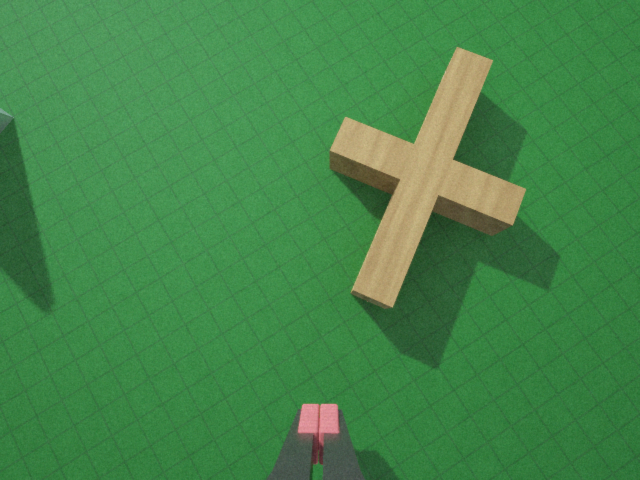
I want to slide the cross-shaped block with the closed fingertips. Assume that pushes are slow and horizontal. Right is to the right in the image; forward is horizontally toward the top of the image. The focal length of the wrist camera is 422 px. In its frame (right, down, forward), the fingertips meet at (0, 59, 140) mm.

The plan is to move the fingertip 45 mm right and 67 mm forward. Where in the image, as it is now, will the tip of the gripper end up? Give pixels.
(443, 222)

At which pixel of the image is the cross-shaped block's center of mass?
(420, 178)

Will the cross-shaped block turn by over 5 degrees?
Yes
